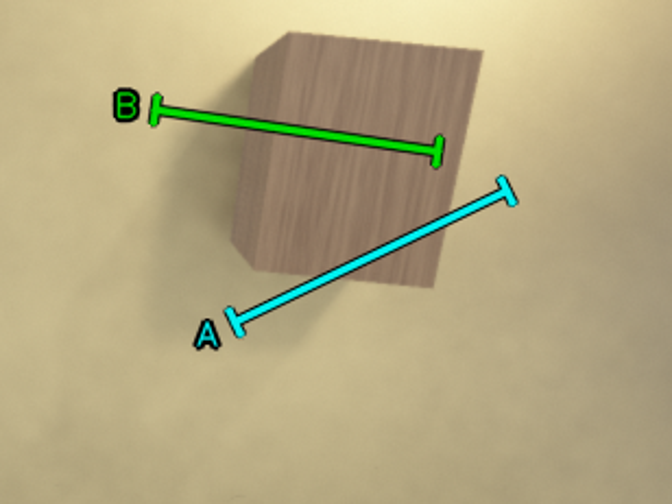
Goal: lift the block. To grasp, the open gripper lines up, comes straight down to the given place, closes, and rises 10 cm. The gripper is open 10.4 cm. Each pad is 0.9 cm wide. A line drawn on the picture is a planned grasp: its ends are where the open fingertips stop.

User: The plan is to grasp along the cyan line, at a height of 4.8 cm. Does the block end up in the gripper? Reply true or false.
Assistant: false
